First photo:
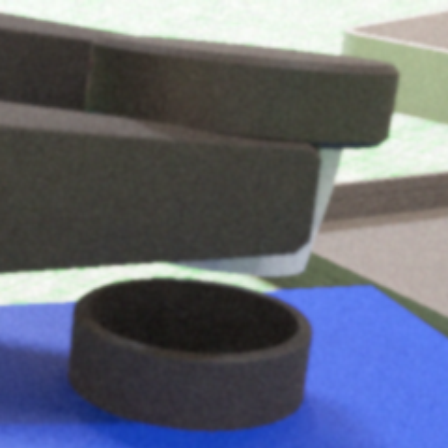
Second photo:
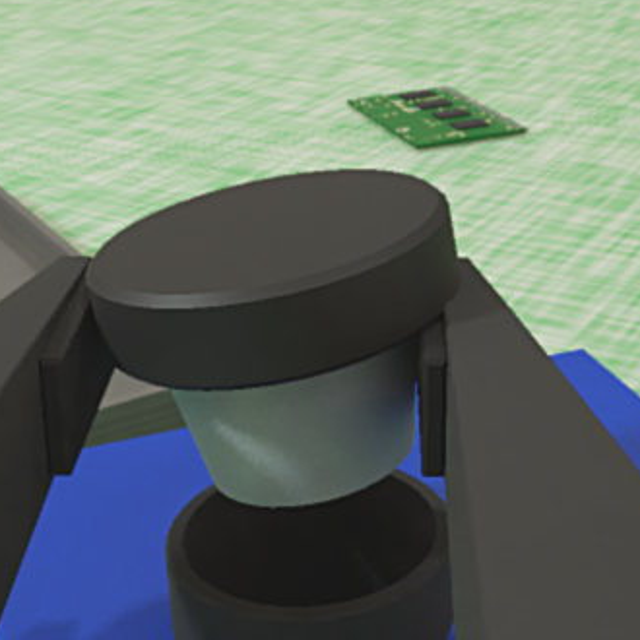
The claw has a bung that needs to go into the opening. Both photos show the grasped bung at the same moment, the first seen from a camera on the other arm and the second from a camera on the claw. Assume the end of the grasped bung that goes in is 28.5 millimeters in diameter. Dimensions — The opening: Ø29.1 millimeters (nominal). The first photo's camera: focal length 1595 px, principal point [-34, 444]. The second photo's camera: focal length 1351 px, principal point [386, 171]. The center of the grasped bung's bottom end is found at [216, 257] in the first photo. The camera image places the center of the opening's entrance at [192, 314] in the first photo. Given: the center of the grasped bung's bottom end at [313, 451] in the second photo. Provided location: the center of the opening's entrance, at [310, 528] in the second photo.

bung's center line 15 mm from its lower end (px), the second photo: [288, 331]
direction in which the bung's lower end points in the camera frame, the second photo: [0.17, 0.95, 0.28]

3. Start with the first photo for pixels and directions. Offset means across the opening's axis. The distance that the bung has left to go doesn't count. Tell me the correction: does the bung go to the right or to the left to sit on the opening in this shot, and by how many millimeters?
To the left, 2 millimeters

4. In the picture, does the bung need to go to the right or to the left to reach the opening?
It needs to go to the left.

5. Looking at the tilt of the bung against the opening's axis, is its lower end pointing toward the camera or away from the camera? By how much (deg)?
8° toward

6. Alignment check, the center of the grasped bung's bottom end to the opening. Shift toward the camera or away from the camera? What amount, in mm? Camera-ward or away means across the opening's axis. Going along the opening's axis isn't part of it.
1 mm away
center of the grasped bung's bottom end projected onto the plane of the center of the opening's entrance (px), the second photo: [317, 517]
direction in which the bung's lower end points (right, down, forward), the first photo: [-0.09, 0.95, 0.29]
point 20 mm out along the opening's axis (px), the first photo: [208, 173]
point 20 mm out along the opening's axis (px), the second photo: [301, 370]
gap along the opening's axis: 9 mm
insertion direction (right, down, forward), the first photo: [-0.05, 0.91, 0.42]
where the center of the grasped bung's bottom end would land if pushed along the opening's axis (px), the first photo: [209, 317]
